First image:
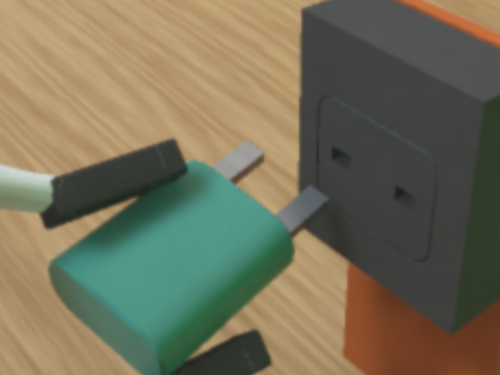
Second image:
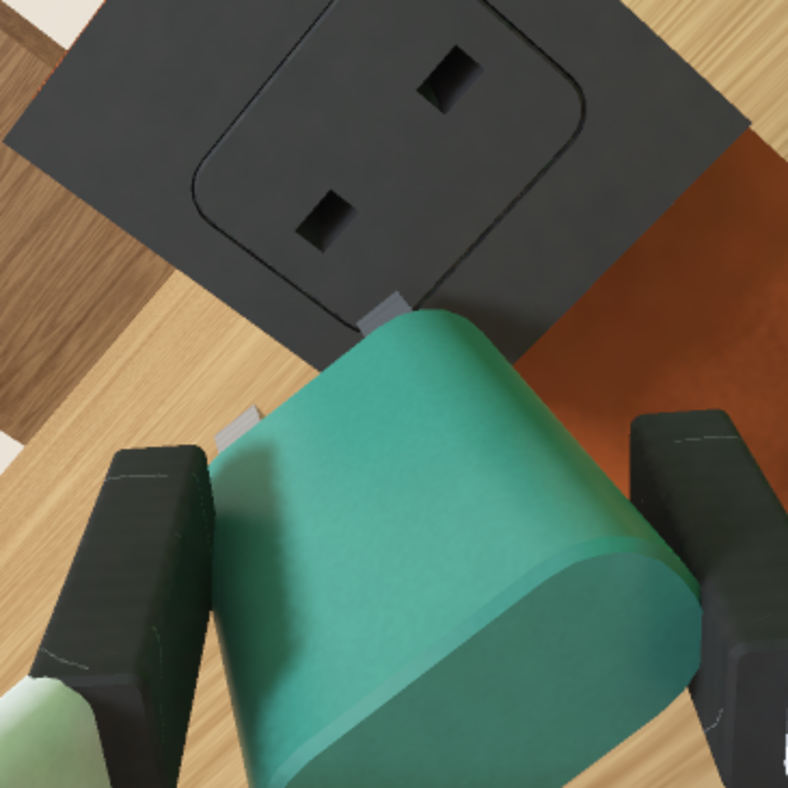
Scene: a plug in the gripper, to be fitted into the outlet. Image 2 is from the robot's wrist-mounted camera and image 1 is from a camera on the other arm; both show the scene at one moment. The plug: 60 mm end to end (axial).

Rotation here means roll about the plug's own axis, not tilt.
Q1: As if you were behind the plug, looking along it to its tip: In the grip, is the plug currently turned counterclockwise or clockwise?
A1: Counterclockwise
